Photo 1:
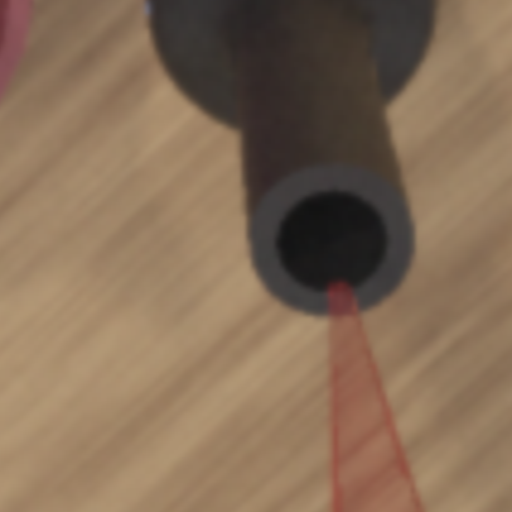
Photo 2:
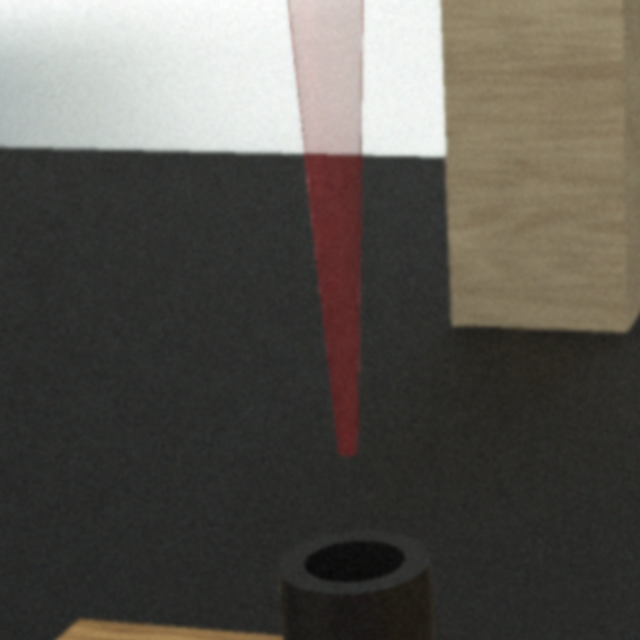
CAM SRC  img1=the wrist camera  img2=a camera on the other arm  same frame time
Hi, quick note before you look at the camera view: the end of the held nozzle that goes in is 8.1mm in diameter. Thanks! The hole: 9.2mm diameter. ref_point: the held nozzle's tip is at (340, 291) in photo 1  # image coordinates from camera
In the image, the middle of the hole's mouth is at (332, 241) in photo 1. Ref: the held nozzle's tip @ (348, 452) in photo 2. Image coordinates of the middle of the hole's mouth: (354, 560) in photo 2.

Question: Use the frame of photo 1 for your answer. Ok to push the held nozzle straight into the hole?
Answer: Yes. It's lined up and straight, so guide it straight in.
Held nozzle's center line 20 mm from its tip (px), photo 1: (359, 405)
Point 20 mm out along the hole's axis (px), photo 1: (349, 344)
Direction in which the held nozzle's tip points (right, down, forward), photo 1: [0.00, -0.31, 0.95]
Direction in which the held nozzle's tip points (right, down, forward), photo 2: [0.02, 0.97, 0.22]
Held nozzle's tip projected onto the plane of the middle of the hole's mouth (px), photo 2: (354, 561)
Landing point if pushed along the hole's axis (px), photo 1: (331, 240)
